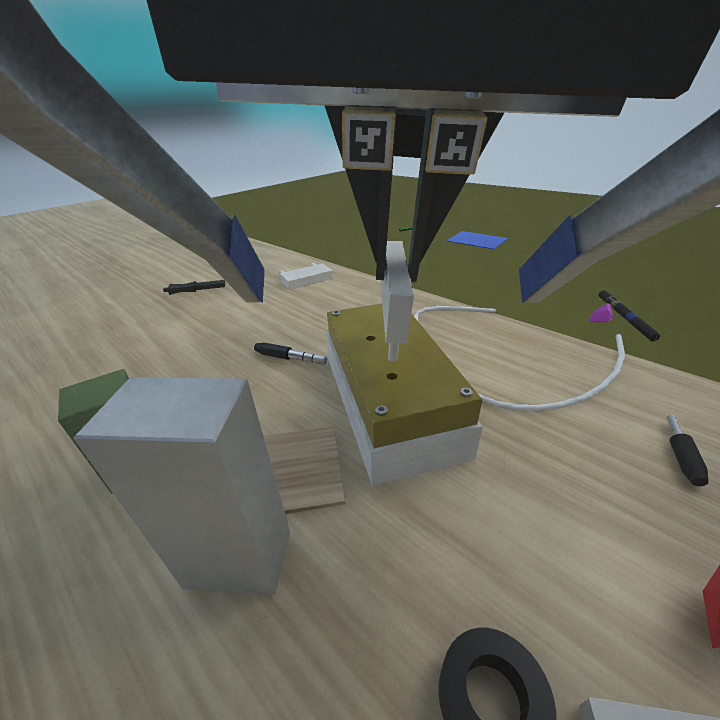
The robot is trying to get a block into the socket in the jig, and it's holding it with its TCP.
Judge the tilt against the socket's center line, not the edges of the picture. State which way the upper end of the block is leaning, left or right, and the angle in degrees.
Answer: Right, 4 degrees
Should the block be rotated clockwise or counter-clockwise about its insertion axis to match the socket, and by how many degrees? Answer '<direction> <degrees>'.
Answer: counter-clockwise 15
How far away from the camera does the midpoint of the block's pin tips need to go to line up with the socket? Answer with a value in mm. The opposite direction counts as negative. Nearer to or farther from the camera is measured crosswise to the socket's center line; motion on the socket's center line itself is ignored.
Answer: -1.4
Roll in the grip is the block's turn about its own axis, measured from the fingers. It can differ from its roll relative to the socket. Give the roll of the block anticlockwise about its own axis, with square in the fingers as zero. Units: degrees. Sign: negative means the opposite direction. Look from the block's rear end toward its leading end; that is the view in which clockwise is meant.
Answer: 5
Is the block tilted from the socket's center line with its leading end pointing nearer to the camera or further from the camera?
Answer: Further
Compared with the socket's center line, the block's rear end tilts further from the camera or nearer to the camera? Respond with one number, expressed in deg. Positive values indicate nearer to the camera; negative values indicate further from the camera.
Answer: 7
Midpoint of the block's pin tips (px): x=389, y=334
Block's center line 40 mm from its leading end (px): x=397, y=264
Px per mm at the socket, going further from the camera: 1.0
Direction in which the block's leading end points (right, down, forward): [-0.02, 0.73, 0.68]
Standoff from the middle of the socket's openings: 12.5 mm
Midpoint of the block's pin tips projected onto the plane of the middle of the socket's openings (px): x=389, y=354
